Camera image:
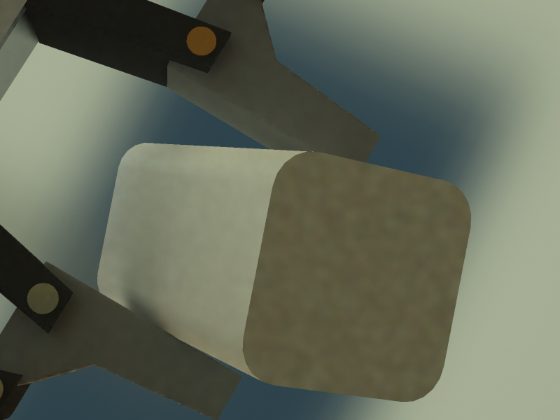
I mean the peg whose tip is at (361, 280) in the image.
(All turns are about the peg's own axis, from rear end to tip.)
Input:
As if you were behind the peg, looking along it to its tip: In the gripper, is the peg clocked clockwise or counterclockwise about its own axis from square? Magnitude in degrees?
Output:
21° clockwise
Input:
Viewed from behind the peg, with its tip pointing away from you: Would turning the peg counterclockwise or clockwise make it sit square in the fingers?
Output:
Counterclockwise
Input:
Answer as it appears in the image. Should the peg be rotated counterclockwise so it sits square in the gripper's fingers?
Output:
No
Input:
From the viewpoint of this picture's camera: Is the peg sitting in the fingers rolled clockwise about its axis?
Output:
No
